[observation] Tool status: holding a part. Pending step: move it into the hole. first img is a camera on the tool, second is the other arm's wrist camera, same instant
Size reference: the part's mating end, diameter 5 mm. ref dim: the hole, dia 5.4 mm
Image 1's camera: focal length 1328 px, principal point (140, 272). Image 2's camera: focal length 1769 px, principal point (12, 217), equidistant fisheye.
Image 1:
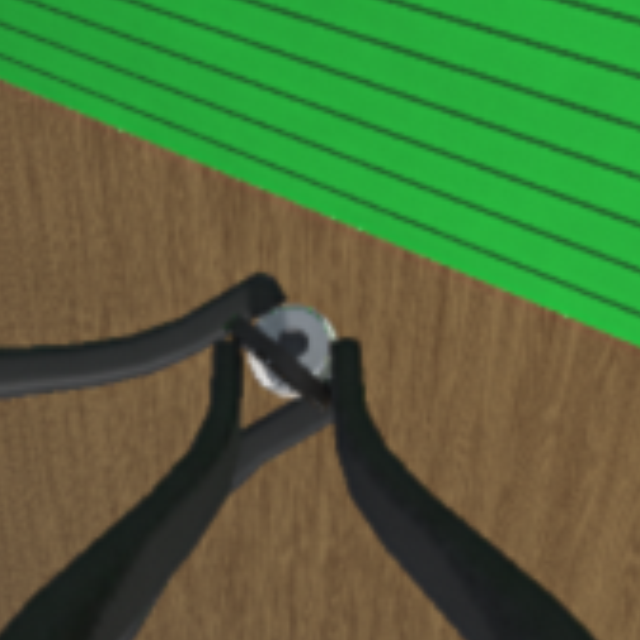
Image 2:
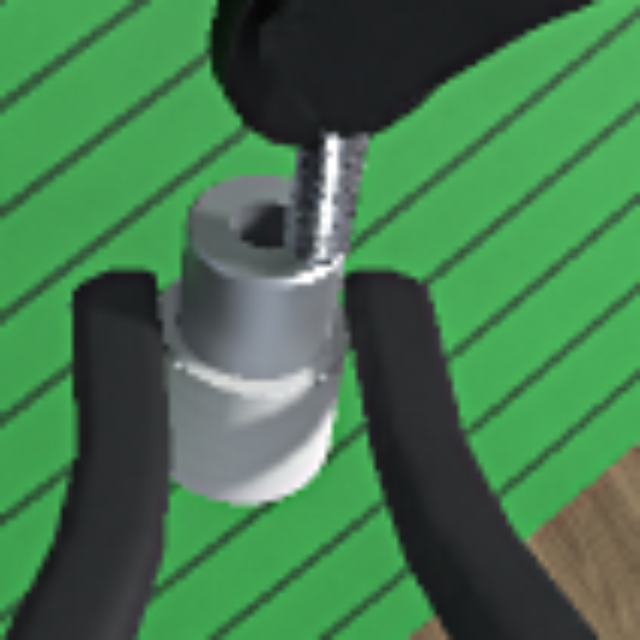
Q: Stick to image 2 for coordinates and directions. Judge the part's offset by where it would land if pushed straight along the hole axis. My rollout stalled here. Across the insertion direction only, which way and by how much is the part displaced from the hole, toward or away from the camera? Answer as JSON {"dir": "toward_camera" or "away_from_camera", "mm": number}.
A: {"dir": "toward_camera", "mm": 4}
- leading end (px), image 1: (279, 370)
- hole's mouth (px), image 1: (292, 343)
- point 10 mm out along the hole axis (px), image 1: (292, 337)
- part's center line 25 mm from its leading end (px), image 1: (278, 359)
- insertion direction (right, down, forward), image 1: [0.11, 0.14, 0.98]
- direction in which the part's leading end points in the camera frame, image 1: [0.11, 0.14, 0.98]
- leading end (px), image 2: (316, 244)
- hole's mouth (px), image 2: (267, 225)
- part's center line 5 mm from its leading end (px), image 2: (324, 193)
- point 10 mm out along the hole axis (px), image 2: (281, 122)
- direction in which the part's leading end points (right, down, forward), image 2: [0.00, 0.74, 0.67]
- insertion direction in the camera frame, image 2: [0.00, 0.74, 0.67]
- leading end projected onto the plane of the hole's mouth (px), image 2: (313, 264)
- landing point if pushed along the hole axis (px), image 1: (279, 371)

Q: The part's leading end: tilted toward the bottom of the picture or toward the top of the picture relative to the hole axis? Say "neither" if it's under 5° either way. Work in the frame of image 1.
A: neither
